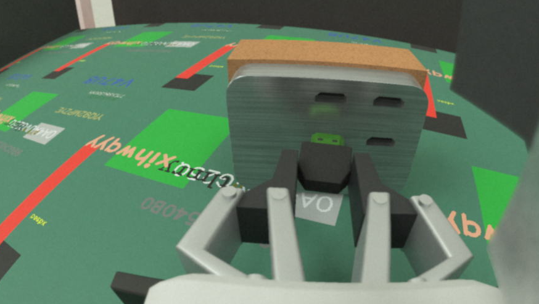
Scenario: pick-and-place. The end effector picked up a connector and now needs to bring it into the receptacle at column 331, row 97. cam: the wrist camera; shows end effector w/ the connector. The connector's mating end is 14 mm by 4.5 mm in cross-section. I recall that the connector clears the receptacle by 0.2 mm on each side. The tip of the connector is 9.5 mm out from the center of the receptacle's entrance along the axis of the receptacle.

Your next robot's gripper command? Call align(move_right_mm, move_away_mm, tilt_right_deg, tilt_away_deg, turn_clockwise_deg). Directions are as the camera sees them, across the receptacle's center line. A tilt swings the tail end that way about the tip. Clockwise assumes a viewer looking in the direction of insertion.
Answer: align(3.3, -14.0, 7, -8, 0)
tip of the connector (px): [327, 137]
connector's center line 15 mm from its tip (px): [325, 162]
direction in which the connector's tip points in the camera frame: [0.16, -0.73, 0.66]
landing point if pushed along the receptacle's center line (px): [327, 125]
